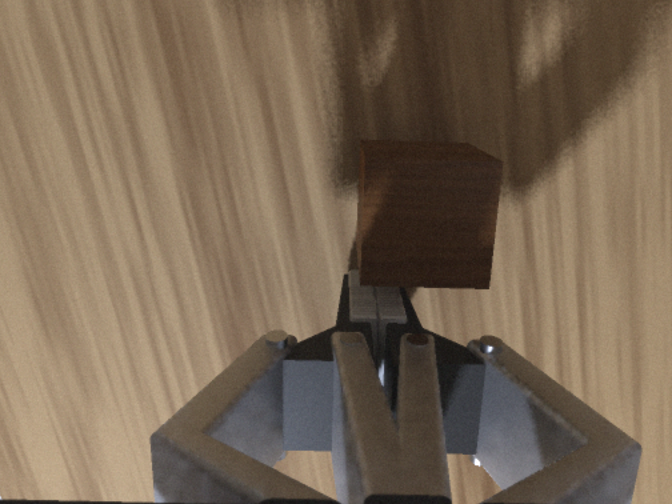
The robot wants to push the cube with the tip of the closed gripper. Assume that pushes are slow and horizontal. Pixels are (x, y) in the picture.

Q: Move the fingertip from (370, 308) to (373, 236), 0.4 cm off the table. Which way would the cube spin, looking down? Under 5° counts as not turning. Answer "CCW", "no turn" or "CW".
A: CW
